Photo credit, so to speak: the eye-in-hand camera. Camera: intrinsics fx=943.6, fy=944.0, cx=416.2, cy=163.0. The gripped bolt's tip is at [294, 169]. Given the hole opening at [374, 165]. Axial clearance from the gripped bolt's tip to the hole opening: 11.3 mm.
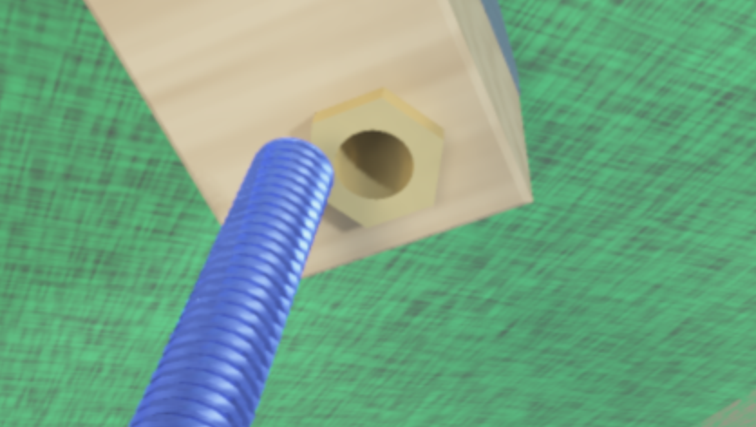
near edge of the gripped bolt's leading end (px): [300, 137]
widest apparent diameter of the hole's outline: 80 px
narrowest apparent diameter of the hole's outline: 69 px
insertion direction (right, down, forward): [0.04, -0.48, 0.88]
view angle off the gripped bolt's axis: 39.3 deg
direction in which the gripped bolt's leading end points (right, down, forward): [0.13, -0.58, 0.80]
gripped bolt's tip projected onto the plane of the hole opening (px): [307, 126]
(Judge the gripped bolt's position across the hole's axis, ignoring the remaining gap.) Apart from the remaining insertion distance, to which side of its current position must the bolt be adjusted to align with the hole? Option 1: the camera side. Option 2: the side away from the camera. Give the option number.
2
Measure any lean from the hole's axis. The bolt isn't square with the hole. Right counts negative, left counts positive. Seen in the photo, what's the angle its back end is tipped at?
3.5°
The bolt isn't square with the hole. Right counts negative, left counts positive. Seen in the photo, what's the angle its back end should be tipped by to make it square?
-3.5°
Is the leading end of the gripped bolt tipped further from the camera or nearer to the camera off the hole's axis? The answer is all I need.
nearer
